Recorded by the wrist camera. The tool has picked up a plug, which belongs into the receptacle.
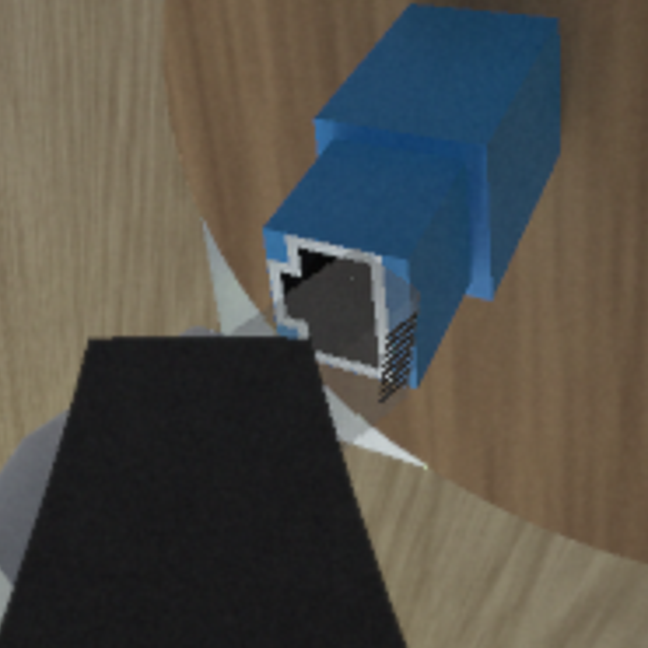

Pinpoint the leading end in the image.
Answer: x=383, y=320
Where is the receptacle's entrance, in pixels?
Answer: x=339, y=308
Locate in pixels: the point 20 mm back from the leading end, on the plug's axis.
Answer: x=196, y=463
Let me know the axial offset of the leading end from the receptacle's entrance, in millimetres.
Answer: 5.9
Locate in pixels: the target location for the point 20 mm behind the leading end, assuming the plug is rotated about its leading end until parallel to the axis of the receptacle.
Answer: x=273, y=513
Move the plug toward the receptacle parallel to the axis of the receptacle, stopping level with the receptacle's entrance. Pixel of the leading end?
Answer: x=409, y=276
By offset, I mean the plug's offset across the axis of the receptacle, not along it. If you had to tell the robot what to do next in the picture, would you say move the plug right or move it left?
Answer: I'd say move it left.
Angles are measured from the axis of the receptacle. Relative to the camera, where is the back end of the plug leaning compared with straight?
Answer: Away from the camera
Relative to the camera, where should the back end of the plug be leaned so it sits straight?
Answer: Toward the camera
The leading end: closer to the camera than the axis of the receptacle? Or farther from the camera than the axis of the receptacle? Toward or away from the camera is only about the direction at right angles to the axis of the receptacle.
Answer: Closer
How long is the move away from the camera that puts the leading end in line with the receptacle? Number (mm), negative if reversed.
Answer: 8.1
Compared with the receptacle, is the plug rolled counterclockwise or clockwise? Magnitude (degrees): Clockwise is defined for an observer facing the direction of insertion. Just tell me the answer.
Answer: 9° clockwise
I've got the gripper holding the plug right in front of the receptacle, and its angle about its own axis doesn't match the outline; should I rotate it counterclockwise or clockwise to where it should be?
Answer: Rotate it 9° counterclockwise.
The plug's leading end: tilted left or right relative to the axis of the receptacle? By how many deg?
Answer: 18° right
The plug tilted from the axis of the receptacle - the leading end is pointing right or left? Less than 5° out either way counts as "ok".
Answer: Right
